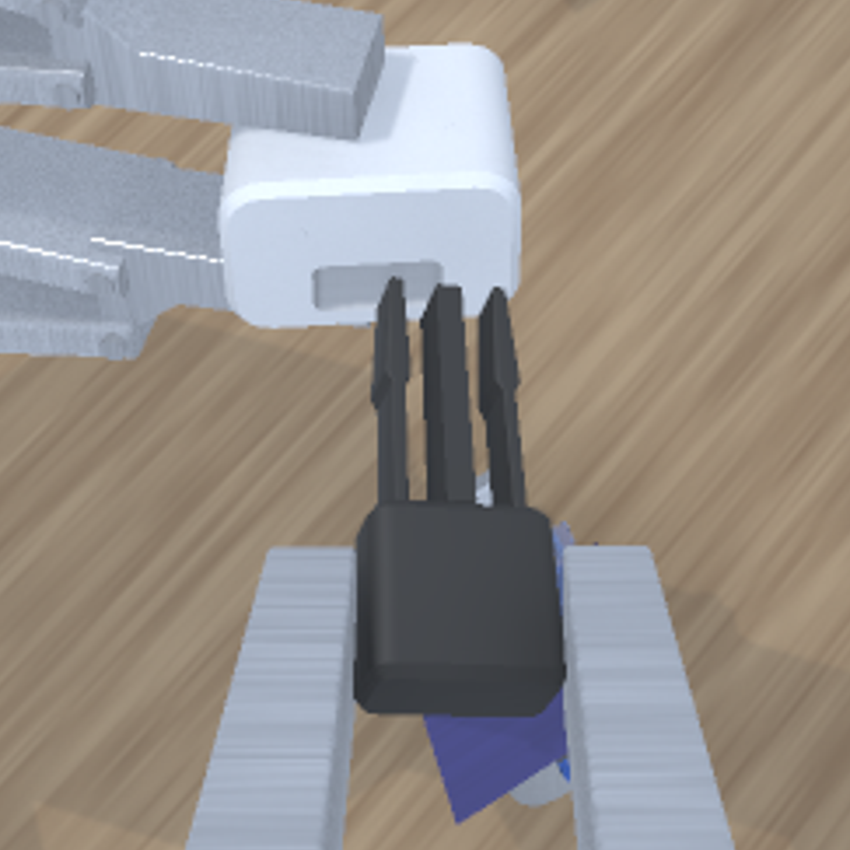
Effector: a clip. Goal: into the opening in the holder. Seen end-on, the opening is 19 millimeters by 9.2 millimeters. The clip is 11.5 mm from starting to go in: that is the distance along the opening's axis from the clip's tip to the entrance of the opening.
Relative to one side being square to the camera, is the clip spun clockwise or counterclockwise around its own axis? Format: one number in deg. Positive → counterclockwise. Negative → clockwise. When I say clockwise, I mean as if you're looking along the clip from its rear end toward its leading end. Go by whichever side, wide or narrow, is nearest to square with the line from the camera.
-18
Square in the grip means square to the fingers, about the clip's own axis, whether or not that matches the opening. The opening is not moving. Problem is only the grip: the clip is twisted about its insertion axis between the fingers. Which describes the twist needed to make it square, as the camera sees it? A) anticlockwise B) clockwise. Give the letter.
A
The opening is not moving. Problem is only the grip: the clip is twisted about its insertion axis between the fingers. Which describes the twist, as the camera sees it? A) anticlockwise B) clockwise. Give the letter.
B
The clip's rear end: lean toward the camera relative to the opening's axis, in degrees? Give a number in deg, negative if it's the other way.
-8
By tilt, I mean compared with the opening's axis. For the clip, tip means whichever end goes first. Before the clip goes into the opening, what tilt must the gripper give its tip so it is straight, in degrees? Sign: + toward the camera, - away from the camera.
-8°
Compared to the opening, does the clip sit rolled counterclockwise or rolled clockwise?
Clockwise
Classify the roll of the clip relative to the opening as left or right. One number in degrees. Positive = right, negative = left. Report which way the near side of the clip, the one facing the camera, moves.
16
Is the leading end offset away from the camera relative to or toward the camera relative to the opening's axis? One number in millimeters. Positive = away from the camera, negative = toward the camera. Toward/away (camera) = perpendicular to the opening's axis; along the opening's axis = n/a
-11.5
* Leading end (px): [440, 299]
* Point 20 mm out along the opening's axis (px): [377, 424]
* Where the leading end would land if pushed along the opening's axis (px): [437, 226]
